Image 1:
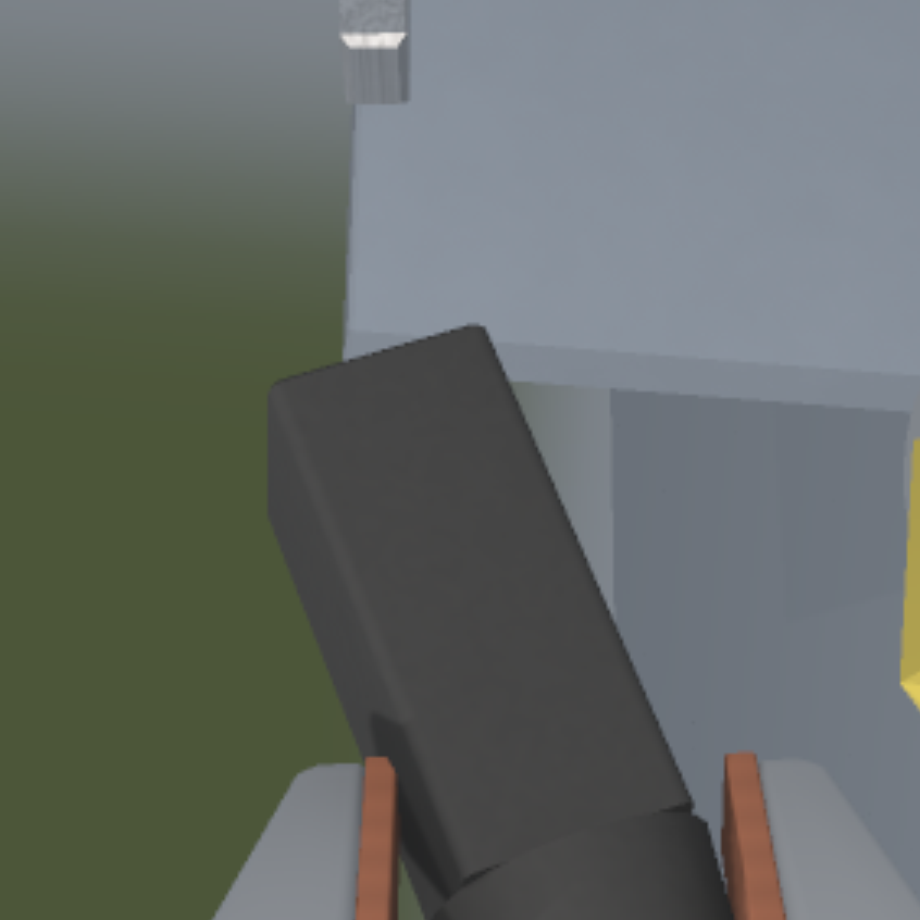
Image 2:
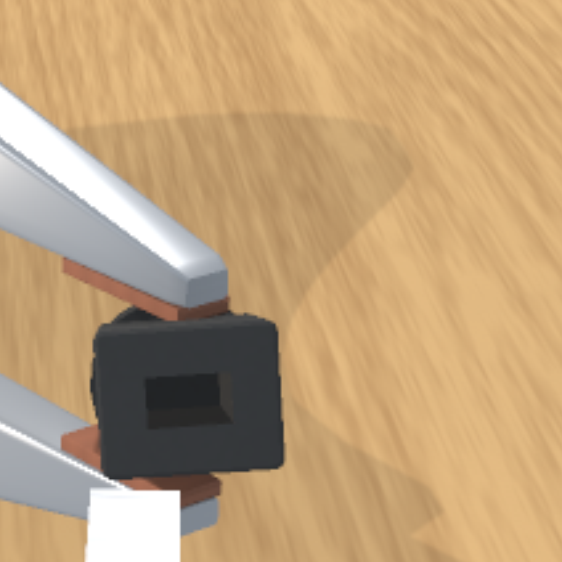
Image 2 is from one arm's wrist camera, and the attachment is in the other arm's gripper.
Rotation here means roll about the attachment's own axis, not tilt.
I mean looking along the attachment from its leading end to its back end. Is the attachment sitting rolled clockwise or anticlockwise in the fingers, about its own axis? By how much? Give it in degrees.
5.0° anticlockwise

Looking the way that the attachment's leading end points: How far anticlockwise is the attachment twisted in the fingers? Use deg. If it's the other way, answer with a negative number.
-5.0

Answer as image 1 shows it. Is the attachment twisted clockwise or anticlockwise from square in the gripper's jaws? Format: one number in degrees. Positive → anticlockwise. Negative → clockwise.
-5.0

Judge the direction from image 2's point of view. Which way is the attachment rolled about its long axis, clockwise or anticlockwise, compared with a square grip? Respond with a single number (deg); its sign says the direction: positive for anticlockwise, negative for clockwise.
5.0
